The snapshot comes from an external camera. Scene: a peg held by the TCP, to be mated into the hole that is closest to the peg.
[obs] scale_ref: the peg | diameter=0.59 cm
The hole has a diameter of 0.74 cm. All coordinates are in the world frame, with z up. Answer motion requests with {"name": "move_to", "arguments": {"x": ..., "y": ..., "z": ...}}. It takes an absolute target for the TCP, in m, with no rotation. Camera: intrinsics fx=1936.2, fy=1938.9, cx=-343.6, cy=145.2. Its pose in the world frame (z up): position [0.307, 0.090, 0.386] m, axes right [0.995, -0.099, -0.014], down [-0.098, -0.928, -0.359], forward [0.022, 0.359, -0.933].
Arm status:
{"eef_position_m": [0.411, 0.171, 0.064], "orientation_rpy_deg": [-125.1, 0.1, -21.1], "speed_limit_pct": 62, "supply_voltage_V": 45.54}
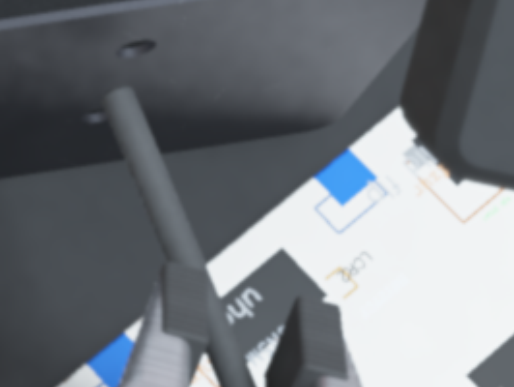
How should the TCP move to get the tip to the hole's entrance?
{"name": "move_to", "arguments": {"x": 0.416, "y": 0.178, "z": 0.065}}
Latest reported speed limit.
62%
